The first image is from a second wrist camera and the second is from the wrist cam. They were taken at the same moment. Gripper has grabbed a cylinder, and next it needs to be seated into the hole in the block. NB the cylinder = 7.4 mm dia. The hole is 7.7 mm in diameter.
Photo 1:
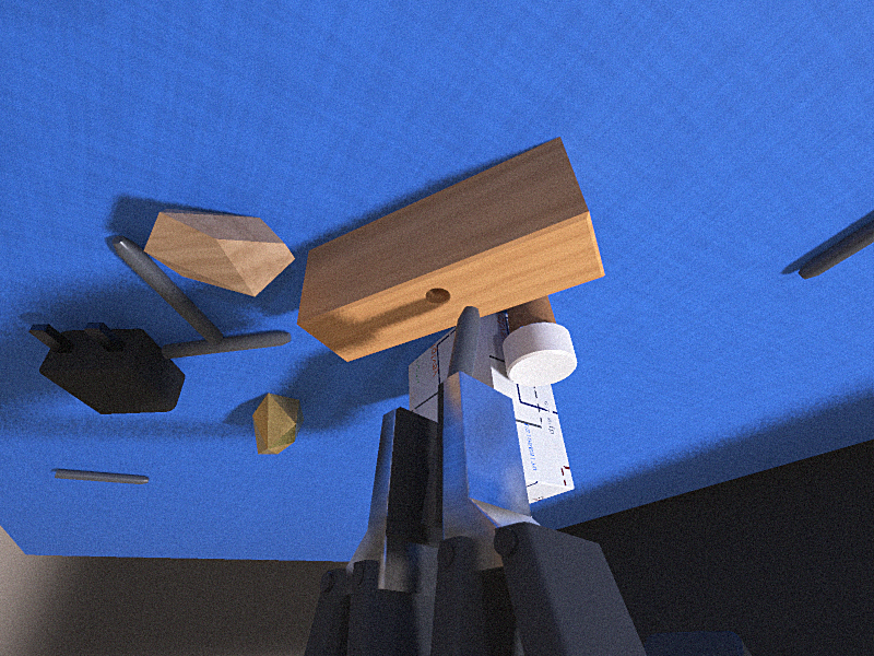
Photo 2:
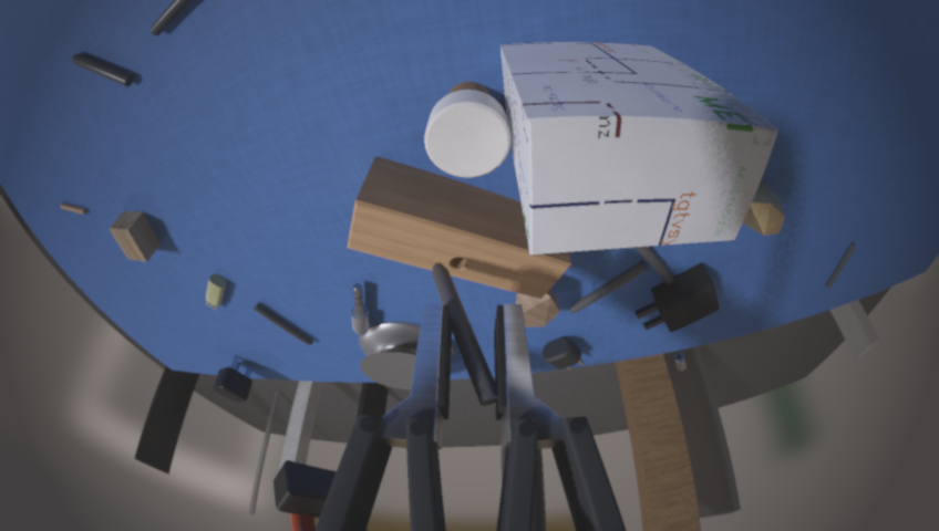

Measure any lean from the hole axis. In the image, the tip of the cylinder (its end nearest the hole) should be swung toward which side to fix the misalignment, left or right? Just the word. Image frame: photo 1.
left
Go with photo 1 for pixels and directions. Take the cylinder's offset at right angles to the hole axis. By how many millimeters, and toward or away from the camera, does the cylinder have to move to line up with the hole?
1 mm away from the camera.
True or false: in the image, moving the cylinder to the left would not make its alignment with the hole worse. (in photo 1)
True
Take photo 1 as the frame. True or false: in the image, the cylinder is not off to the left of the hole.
True
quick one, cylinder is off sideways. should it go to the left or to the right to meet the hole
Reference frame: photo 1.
to the left
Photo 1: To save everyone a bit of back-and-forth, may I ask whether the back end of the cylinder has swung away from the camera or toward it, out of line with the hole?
Away
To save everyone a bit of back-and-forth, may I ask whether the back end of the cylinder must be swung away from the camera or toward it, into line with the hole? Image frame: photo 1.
Toward
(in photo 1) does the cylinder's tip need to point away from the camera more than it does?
yes
